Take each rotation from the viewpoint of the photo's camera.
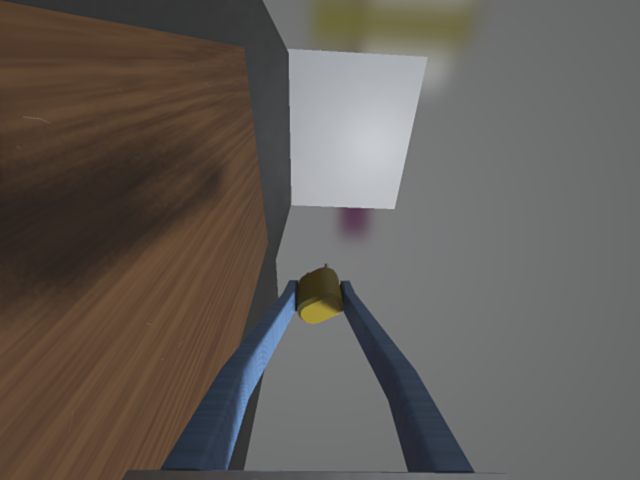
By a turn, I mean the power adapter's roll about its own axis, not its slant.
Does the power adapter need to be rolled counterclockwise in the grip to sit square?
no
